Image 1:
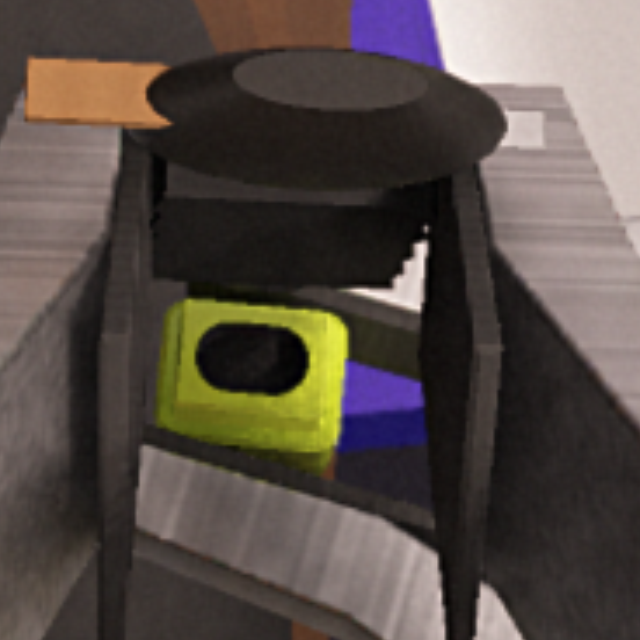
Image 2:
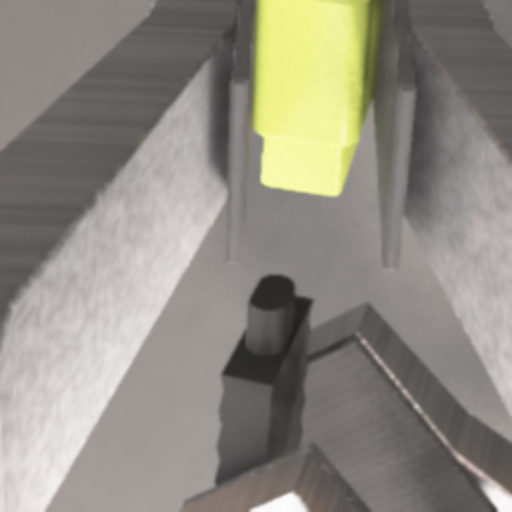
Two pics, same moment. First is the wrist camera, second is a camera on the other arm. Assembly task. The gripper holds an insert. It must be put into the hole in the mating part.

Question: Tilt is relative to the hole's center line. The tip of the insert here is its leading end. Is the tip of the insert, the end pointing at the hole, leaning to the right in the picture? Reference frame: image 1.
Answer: No
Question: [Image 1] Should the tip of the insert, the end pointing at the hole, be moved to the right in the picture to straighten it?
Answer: Yes
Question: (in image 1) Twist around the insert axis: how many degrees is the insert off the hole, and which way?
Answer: 4°, counterclockwise
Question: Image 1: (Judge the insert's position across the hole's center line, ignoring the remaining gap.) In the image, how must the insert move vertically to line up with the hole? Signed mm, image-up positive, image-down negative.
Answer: -3.6 mm
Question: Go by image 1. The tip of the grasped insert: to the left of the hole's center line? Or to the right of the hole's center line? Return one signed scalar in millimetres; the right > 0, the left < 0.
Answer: 0.4
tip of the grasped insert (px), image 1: [262, 260]
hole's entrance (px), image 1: [252, 358]
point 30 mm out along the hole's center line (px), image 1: [259, 274]
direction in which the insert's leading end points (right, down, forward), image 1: [-0.13, 0.25, 0.96]
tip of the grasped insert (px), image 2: [272, 292]
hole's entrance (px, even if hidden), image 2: [311, 162]
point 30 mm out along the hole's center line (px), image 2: [298, 377]
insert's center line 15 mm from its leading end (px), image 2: [264, 399]
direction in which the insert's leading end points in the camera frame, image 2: [0.09, -0.92, -0.38]
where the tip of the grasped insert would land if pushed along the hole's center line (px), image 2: [279, 157]
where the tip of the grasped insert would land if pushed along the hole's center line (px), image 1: [257, 312]
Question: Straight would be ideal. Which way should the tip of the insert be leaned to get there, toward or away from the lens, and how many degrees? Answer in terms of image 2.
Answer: Toward the lens, 3°
